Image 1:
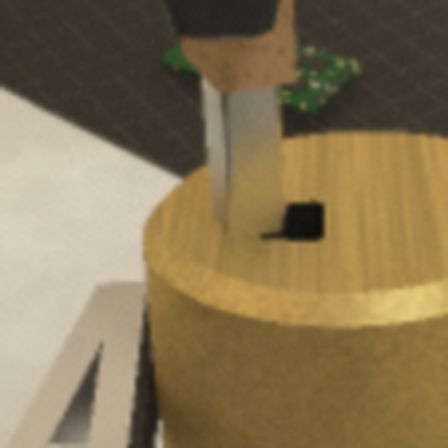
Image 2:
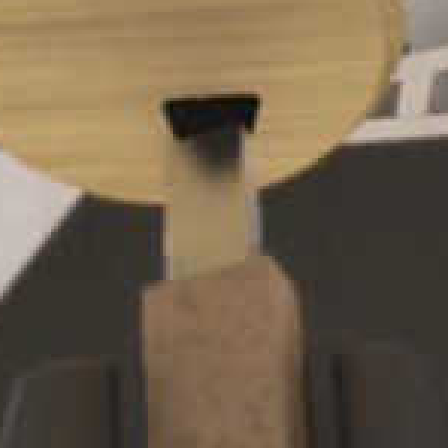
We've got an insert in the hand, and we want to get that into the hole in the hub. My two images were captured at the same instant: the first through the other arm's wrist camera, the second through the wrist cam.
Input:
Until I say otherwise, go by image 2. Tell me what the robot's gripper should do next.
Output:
Twist the insert 22° clockwise, as seen from its rear end. Shift the insert 3.4 mm closer to the camera. Then slide it straight in.
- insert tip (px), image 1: [247, 220]
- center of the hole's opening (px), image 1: [291, 221]
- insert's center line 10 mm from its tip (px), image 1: [240, 104]
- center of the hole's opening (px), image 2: [212, 118]
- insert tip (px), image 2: [212, 148]
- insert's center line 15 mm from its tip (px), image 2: [222, 313]
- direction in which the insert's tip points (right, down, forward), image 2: [-0.04, -0.87, 0.50]
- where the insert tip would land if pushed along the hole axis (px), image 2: [212, 147]
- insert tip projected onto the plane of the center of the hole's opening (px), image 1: [247, 222]
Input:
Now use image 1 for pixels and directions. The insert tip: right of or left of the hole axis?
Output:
left
